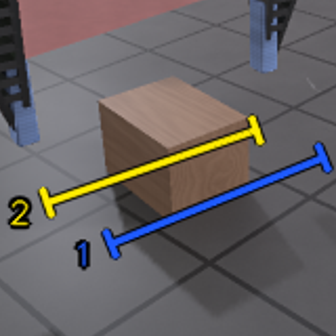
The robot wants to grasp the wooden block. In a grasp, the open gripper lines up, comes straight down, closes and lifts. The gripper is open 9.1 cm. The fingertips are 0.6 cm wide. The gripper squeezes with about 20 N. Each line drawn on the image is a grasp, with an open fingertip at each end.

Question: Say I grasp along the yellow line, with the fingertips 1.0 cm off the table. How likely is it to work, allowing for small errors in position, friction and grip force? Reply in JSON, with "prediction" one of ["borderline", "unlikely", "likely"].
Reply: {"prediction": "likely"}
